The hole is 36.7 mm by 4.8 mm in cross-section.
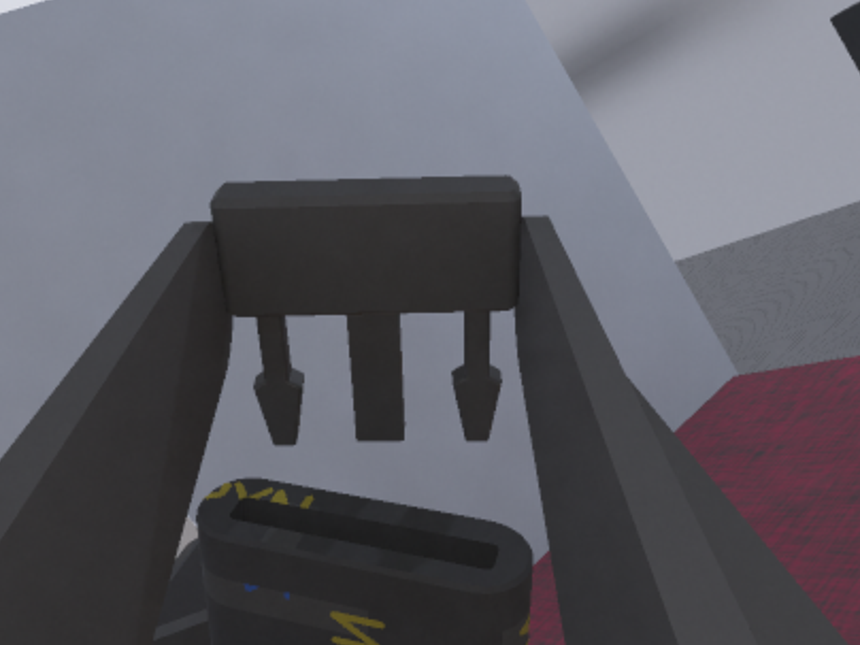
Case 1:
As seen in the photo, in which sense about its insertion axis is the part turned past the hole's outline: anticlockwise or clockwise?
anticlockwise

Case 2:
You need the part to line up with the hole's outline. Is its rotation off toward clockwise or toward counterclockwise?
It's off toward counterclockwise.

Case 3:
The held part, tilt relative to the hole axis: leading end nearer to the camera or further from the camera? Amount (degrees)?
further, 5 degrees

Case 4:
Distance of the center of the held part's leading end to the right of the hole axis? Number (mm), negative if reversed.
3.2

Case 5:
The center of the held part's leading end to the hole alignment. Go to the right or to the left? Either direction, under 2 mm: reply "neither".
left

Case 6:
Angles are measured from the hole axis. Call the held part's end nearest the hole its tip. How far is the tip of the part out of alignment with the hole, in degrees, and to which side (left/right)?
2 degrees, right

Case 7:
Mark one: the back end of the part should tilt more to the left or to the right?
right

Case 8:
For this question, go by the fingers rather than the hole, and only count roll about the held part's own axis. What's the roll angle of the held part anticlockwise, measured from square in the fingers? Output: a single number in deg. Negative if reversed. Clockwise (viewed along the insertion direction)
-1

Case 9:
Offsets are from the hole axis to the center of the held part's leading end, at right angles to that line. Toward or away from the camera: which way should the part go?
Toward the camera

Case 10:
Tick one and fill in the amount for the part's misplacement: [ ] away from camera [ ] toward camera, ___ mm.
Away from camera, 18.1 mm
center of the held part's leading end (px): (381, 434)
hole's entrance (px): (360, 531)
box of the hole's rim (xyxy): [227, 496, 500, 571]
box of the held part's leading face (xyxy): [272, 423, 489, 446]
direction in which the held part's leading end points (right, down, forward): [0.03, 0.88, 0.47]
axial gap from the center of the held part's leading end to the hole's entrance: 2.6 mm
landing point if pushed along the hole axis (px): (381, 449)
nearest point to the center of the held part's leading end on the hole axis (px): (360, 515)
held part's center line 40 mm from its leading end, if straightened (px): (376, 183)
